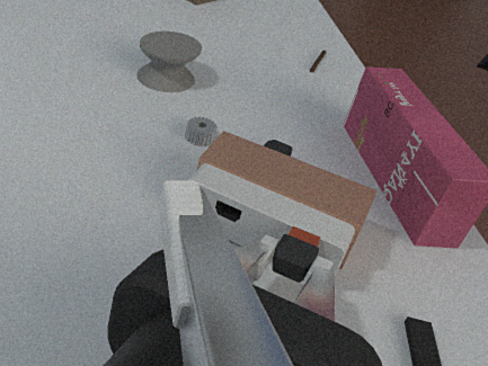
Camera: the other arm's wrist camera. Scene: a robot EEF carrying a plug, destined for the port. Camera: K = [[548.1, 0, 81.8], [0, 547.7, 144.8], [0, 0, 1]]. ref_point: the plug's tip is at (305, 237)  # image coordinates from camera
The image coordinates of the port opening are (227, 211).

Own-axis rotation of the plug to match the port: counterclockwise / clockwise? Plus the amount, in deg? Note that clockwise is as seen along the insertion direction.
clockwise, 4°

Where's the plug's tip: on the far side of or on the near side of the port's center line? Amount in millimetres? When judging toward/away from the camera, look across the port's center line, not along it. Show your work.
Tip at (305, 237), port at (227, 211)
Gap along the axis ≈ 0.2 mm
Pushed straight in, it lands at (305, 237)
Its miss has a component of 18.2 px to the near side
Scale that way ≈ 1.38 px/mm
Offset = 18.2 / 1.38 = 13.2 mm
So: near side, 13.2 mm
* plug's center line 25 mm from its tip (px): (289, 267)
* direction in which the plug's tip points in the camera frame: [0.58, -0.47, 0.66]
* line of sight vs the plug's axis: 41°
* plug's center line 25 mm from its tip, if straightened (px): (289, 267)
